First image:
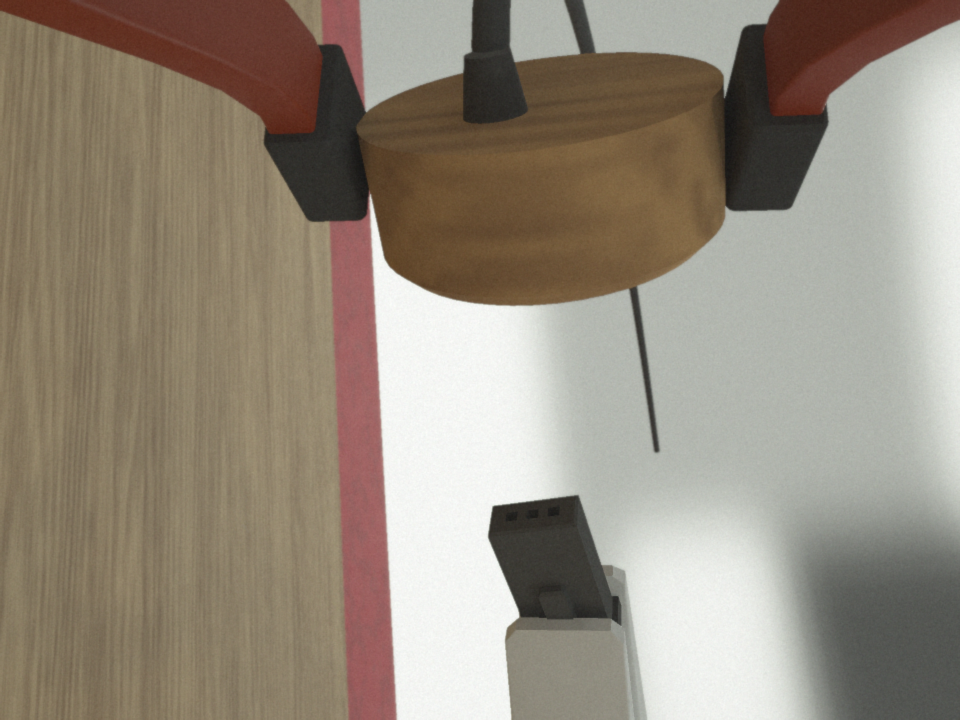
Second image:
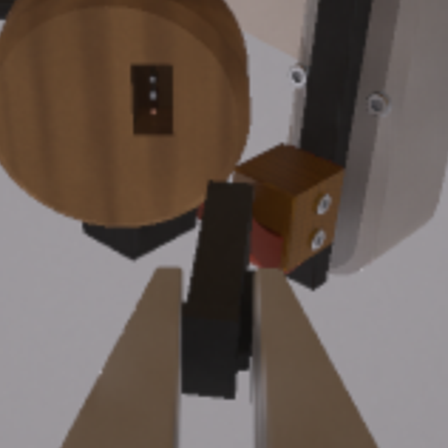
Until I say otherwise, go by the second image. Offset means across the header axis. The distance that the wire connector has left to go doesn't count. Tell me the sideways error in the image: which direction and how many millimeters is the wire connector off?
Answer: Right, 10.3 mm
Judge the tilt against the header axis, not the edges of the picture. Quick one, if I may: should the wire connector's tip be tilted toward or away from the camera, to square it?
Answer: Away
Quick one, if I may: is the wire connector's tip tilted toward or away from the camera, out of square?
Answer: Toward
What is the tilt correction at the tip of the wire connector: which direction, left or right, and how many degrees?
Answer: Left, 6°
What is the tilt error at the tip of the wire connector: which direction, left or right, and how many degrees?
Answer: Right, 6°
